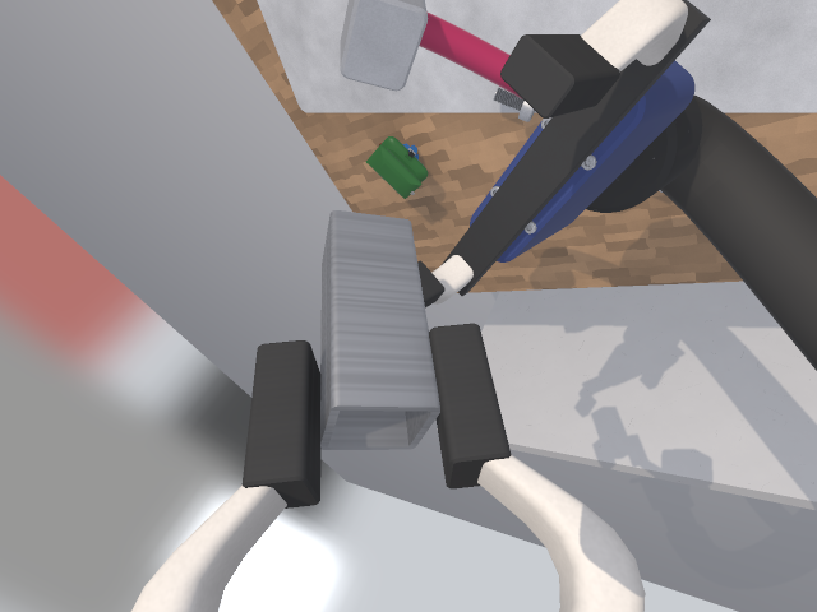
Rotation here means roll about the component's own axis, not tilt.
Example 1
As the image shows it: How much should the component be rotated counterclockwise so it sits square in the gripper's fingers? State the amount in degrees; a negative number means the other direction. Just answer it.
16

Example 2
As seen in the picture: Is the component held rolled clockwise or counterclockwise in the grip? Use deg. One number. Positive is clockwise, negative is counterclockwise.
16
